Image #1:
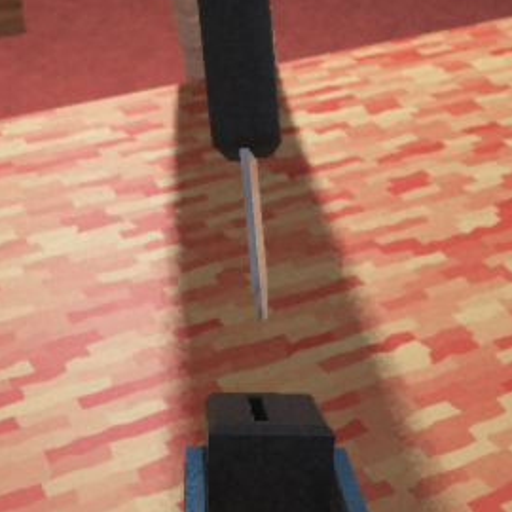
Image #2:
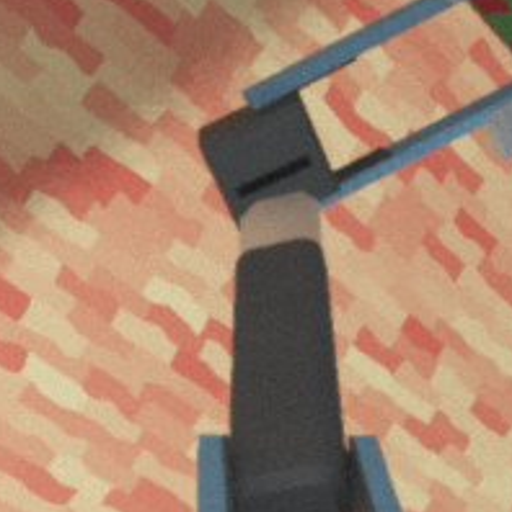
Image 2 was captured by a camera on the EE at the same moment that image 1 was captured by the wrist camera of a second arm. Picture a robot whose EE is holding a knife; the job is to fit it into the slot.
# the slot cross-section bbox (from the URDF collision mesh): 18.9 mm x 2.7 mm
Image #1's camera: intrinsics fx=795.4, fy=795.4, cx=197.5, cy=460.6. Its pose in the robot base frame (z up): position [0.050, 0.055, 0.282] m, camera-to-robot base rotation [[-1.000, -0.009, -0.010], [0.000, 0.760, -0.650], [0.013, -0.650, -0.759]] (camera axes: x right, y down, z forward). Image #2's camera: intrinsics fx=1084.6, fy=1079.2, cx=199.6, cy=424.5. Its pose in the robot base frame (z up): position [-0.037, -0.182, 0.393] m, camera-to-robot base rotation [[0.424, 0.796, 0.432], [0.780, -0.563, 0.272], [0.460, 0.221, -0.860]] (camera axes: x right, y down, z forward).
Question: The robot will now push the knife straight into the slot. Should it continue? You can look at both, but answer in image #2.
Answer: No. Tilt the knife's back end 6° right and 8° closer to the camera, pivoting on its tip. Turn it 10° counterclockwise, as seen from its back end. Then slide it straight in.

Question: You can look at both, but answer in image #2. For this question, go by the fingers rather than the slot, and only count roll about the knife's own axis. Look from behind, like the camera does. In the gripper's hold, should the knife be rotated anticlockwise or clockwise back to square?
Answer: It should be rotated clockwise by 17 degrees.

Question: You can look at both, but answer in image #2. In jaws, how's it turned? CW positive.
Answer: -17°

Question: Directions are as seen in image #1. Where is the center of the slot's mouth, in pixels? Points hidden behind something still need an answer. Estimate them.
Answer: (257, 407)

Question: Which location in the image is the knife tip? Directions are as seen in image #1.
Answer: (263, 319)

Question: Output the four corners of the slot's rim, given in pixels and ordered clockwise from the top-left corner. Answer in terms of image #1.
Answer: (248, 395), (260, 395), (268, 420), (255, 420)

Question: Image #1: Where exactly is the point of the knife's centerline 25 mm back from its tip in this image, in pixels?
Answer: (251, 190)

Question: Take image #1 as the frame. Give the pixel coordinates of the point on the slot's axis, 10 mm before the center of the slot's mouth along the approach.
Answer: (259, 360)

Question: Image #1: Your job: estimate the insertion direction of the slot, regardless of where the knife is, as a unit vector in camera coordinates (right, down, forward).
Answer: [-0.02, 0.94, 0.34]

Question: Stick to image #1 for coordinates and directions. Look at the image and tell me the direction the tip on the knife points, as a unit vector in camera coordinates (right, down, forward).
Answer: [0.11, 0.97, 0.22]

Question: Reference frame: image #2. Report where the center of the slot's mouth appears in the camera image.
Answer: (273, 177)

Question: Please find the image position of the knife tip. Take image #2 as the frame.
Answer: (279, 197)

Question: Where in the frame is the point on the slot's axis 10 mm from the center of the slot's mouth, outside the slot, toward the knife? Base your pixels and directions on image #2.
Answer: (276, 189)

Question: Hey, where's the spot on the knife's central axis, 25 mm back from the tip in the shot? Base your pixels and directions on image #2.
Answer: (280, 250)

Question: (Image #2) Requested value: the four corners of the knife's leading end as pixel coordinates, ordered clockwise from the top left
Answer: (256, 201), (301, 190), (302, 193), (257, 204)

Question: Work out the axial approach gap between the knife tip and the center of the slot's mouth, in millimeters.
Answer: 19

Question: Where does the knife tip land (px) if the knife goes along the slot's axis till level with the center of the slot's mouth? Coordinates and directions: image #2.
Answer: (273, 176)

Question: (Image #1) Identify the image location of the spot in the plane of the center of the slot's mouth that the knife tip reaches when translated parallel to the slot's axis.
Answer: (259, 407)
